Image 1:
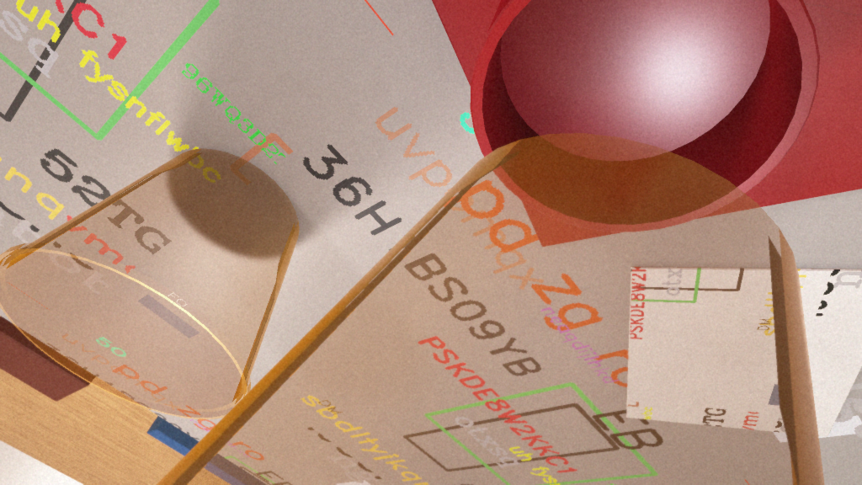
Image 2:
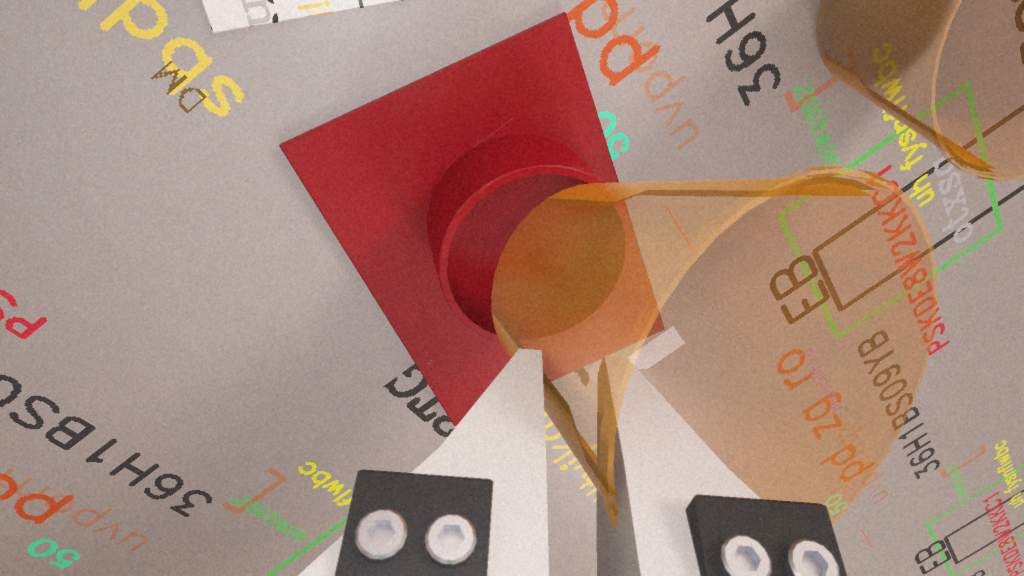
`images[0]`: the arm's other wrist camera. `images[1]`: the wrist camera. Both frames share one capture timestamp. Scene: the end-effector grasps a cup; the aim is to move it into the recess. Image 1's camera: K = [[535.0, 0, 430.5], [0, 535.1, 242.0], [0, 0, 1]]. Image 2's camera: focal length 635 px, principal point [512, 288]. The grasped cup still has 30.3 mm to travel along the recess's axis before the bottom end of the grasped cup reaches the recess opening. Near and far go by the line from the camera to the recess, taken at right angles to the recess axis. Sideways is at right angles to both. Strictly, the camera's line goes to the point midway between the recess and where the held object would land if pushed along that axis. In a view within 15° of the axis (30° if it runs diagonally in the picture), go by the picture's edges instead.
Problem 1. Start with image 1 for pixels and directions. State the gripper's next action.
Swing the cup's back end 16° to the right and 8° nearer to the camera, pivoting on its leading end. Shift the cup 4.1 mm to the right and 8.3 mm nearer to the camera. Then push it straight in.
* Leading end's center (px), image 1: [602, 263]
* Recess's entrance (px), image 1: [627, 112]
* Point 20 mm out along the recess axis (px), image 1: [630, 177]
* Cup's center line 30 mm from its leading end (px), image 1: [529, 448]
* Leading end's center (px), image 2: [584, 286]
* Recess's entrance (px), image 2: [538, 262]
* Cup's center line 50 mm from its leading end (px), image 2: [745, 370]
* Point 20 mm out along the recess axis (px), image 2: [558, 297]
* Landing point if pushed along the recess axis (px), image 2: [549, 233]
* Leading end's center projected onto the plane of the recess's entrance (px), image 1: [604, 153]

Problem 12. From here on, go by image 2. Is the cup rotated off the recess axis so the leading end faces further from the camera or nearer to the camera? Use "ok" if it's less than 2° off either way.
ok

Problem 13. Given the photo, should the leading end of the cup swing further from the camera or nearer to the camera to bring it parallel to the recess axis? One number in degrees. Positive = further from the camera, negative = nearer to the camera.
-1
